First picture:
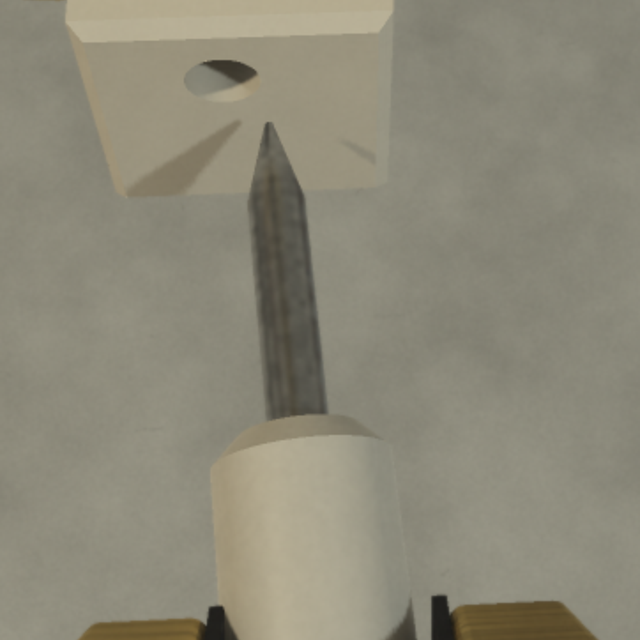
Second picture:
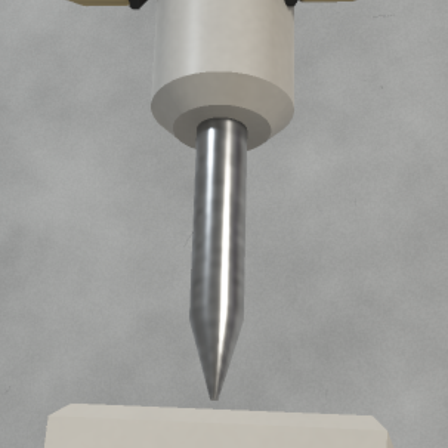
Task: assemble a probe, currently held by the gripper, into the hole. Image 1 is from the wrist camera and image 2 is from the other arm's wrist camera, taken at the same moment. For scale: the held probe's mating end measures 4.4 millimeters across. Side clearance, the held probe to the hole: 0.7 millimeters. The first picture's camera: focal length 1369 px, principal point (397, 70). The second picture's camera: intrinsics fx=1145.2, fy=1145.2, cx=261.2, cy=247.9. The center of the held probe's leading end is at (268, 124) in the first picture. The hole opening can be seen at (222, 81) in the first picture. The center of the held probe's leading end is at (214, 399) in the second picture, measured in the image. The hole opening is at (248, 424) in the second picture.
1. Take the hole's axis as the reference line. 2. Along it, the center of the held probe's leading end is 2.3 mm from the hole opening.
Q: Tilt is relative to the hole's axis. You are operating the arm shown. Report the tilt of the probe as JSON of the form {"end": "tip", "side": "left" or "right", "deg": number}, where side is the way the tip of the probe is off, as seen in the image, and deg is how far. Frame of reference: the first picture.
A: {"end": "tip", "side": "left", "deg": 5}
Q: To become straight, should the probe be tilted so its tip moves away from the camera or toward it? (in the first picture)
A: It should be tilted so its tip moves away from the camera.
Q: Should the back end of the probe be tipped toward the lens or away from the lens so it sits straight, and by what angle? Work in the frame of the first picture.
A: Toward the lens, 5°
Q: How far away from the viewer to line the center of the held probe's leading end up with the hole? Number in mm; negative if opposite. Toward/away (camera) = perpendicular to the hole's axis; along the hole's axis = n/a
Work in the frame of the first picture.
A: -2.6
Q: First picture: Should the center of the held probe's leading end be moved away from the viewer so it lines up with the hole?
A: no
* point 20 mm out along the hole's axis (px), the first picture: (218, 320)
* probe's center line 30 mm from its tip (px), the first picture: (307, 514)
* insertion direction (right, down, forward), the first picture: [-0.06, -0.83, 0.56]
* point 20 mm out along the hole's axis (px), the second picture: (266, 178)
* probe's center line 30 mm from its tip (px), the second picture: (223, 75)
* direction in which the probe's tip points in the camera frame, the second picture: [-0.01, 0.91, -0.40]
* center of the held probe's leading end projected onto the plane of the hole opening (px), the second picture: (211, 428)
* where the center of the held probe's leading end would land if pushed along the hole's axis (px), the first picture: (268, 99)
